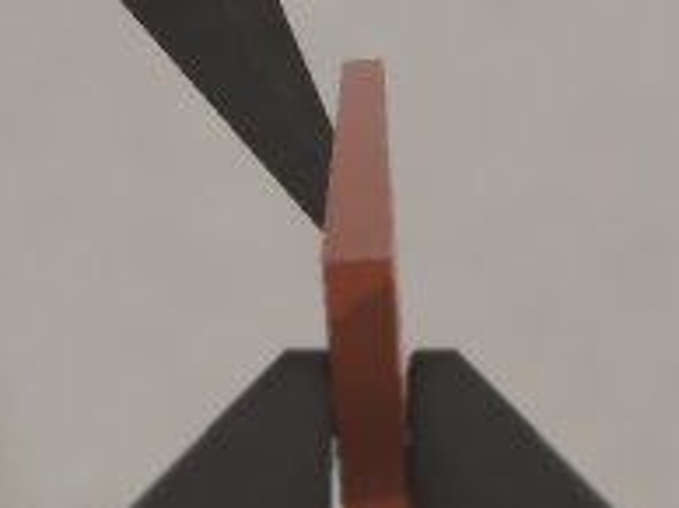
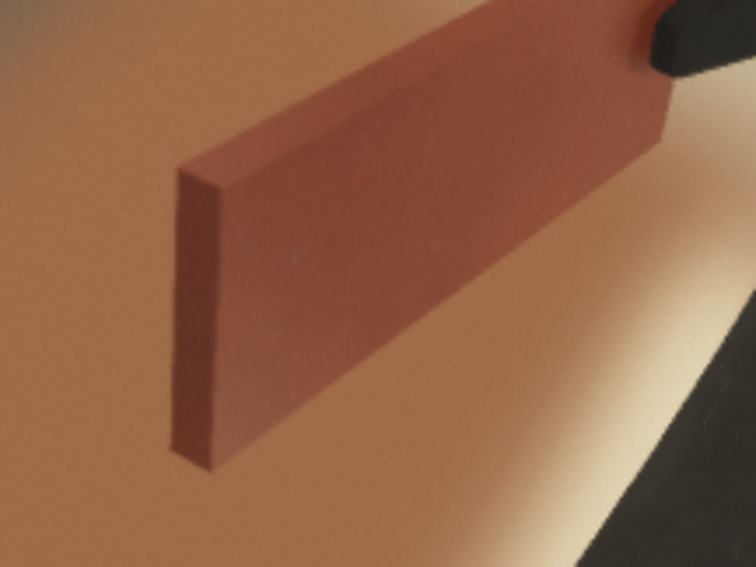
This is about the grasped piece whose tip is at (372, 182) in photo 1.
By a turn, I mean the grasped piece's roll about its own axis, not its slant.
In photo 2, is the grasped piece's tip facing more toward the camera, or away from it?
toward
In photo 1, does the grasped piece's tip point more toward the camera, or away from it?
away
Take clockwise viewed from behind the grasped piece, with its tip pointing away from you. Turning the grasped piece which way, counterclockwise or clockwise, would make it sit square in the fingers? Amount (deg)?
4 deg clockwise
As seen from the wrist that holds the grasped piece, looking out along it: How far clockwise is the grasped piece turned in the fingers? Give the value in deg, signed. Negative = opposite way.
-4
